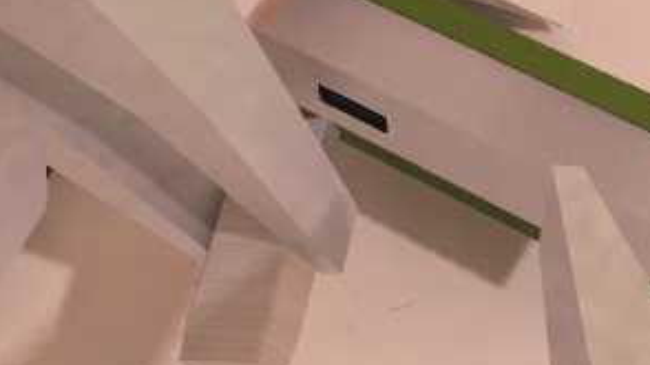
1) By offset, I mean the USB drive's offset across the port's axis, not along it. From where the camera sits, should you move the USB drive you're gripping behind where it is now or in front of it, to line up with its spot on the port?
Behind
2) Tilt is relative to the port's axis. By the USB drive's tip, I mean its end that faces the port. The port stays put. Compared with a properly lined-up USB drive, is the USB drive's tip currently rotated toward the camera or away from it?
The tip is rotated 8° away from the camera.
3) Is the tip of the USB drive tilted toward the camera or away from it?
away
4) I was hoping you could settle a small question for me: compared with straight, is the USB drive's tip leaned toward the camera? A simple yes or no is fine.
No
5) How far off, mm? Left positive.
5 mm
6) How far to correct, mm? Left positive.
-5 mm
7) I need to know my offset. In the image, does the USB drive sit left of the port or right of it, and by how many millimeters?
Left of it, 5 mm
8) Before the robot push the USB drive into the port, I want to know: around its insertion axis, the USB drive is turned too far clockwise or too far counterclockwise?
Too far counterclockwise
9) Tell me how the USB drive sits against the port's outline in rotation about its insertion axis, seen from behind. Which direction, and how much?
Counterclockwise, 26 degrees
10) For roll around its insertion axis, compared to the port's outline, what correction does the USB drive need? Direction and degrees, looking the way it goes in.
Clockwise 26°
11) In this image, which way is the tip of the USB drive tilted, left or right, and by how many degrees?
Left, 17 degrees
